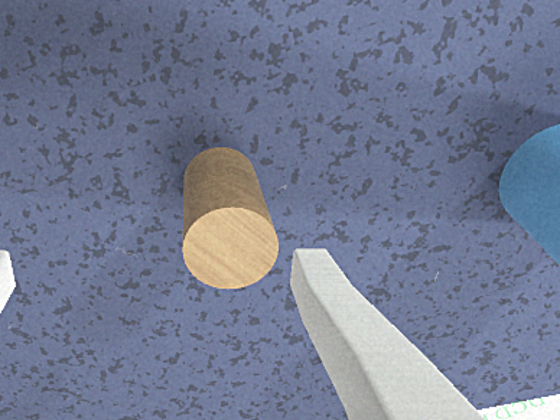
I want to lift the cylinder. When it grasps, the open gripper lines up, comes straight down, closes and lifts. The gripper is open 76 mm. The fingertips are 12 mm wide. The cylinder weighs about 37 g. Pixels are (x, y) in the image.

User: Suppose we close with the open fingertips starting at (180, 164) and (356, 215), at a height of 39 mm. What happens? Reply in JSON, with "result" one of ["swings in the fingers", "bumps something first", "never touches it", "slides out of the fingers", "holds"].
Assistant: {"result": "slides out of the fingers"}
